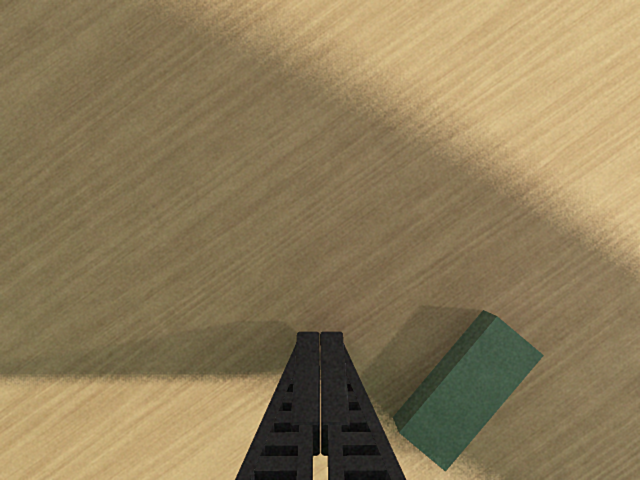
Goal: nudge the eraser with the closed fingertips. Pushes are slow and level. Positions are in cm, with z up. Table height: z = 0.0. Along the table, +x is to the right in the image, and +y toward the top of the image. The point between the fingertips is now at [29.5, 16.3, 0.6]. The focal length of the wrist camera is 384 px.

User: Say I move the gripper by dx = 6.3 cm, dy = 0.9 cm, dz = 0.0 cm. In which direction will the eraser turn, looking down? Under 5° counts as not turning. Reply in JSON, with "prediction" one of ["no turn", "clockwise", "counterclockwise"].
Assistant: {"prediction": "clockwise"}
